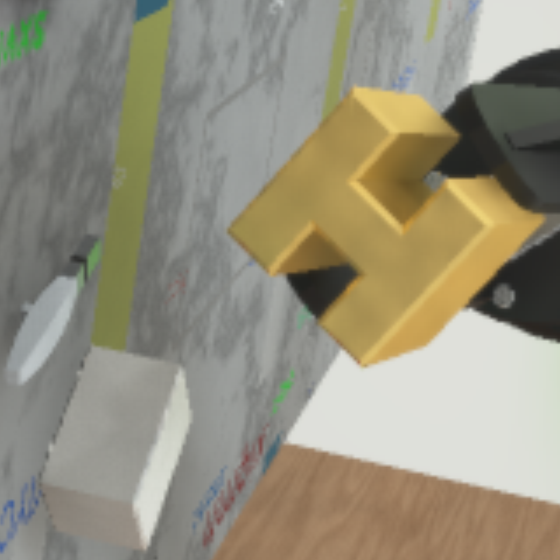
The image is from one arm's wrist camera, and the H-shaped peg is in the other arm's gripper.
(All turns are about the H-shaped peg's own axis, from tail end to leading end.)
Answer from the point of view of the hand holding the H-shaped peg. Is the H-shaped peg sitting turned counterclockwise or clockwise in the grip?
Clockwise
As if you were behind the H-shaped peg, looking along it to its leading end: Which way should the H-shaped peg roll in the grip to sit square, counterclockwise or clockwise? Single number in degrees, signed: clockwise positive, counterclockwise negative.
-15
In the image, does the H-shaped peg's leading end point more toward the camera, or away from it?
Toward
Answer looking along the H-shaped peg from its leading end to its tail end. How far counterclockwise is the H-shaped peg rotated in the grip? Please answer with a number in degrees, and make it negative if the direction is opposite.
15
